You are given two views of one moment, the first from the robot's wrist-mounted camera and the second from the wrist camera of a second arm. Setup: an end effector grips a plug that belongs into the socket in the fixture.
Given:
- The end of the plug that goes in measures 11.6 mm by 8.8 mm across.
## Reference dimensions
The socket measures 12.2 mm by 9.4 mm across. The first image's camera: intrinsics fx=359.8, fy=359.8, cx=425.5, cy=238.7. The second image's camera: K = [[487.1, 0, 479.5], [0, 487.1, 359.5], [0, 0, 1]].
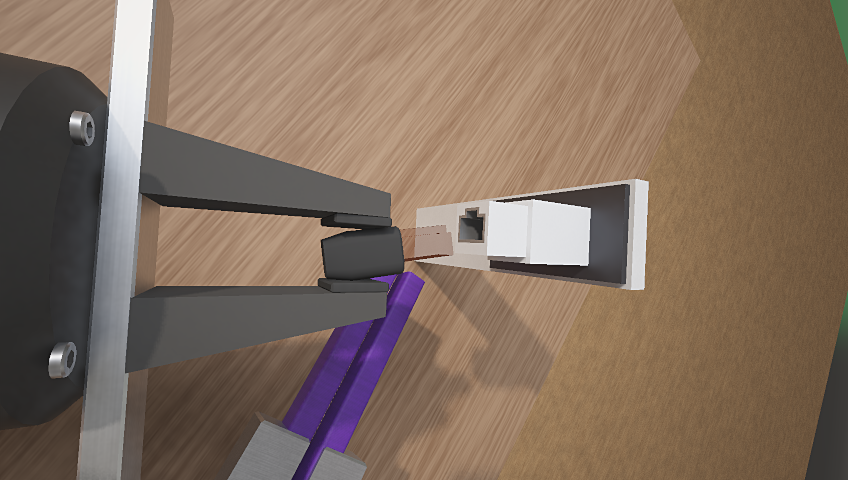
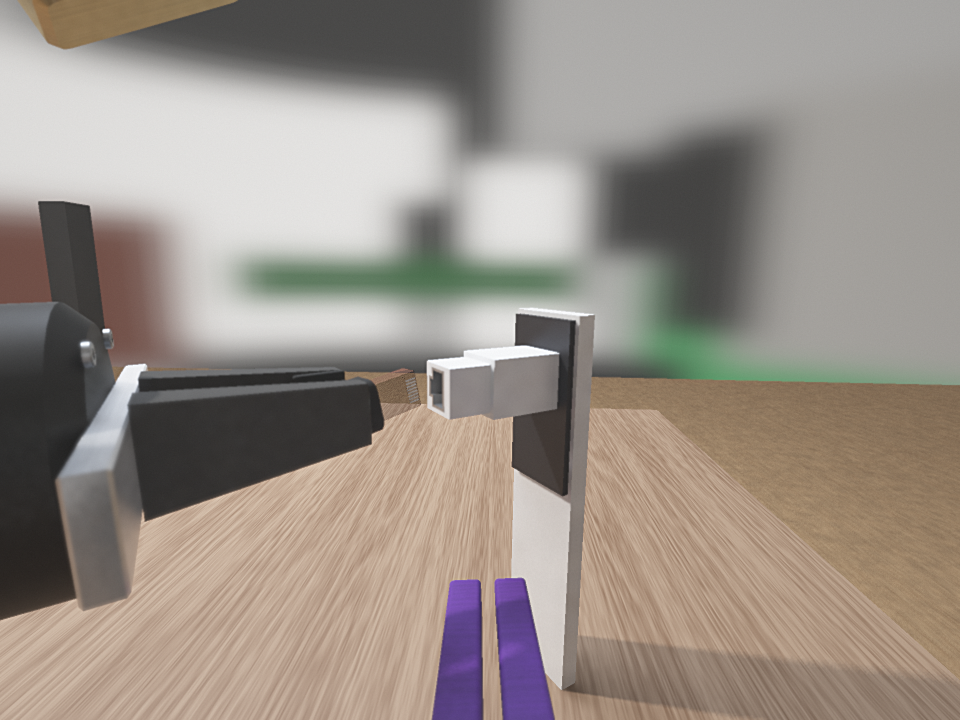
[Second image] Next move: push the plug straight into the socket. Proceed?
Not yet. Swing the plug's tail end 12 degrees toward the top of the picture and 7 degrees to the far side, pivoting on its tip. Move the plug 1.9 mm toward the bottom of the picture and 6.0 mm to the far side. Then guide it straight in.
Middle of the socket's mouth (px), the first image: (471, 228)
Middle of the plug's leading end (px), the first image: (445, 243)
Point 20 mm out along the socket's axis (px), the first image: (416, 223)
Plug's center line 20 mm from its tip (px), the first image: (379, 251)
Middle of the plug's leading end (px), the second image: (412, 386)
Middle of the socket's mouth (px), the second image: (437, 389)
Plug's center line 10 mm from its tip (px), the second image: (385, 396)
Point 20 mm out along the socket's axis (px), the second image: (381, 396)
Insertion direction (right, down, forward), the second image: [0.85, -0.08, 0.52]
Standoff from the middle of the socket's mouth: 11.8 mm
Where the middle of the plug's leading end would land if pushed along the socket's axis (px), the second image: (445, 382)
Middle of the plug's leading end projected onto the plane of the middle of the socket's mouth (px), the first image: (476, 245)
